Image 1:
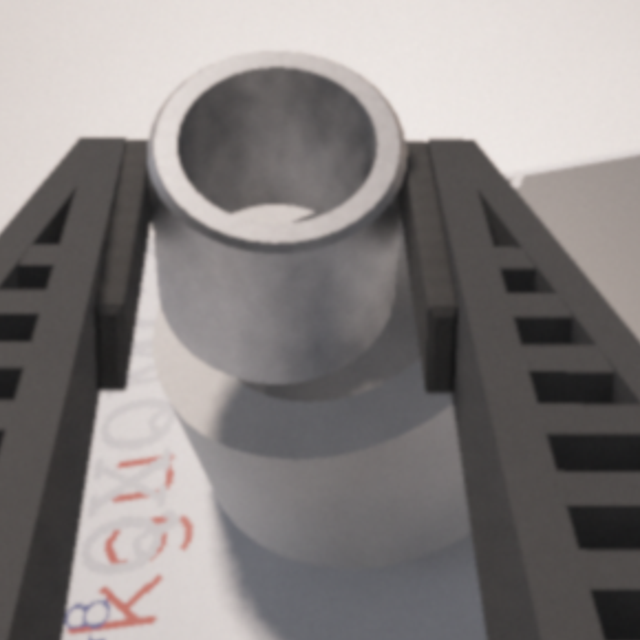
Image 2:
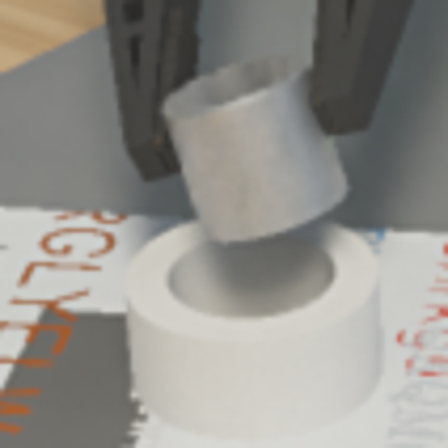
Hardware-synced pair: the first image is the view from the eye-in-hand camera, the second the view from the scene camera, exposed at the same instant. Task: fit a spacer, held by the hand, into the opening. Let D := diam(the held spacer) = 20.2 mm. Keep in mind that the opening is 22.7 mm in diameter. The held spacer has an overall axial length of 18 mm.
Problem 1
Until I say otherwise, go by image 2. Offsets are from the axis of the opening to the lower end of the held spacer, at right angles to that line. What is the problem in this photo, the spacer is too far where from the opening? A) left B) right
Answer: B
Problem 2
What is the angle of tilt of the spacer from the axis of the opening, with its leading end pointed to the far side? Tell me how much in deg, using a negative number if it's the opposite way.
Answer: -12
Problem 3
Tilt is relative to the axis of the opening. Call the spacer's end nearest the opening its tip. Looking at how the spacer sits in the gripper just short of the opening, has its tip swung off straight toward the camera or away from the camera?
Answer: Its tip has swung 12° toward the camera.
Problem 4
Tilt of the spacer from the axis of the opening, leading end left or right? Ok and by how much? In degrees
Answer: right, 14°
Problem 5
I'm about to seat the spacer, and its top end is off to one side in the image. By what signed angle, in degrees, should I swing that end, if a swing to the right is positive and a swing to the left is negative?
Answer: 14°
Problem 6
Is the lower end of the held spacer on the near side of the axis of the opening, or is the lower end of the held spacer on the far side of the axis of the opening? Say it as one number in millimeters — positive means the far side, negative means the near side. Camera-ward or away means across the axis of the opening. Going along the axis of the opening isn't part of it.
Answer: 3.4
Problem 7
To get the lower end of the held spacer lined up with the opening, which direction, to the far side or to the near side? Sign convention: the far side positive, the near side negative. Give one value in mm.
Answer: -3.4
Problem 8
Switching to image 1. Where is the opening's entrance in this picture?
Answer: (334, 298)
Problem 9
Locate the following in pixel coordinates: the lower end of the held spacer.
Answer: (276, 279)
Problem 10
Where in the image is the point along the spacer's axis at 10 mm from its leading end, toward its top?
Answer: (276, 207)
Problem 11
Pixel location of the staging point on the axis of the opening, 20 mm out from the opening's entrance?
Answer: (269, 136)
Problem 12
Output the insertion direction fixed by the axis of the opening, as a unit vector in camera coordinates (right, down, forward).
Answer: [0.29, 0.79, 0.55]
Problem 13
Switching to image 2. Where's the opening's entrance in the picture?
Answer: (251, 274)
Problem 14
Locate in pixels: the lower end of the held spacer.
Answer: (275, 209)
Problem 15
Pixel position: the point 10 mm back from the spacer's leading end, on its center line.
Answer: (252, 141)
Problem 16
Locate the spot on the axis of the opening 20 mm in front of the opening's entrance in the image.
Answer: (242, 142)
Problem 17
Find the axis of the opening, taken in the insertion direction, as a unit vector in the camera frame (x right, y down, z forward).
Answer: [0.04, 0.84, 0.54]
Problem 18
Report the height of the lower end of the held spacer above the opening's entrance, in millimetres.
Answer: 7.8 mm
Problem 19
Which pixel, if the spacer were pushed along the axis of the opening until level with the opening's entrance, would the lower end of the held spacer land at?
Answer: (278, 260)
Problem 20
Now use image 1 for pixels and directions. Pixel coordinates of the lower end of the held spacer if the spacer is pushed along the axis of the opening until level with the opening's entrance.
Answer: (301, 339)
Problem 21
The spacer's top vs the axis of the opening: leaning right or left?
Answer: right
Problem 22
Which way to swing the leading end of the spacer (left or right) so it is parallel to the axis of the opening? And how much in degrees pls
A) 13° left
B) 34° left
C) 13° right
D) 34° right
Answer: C
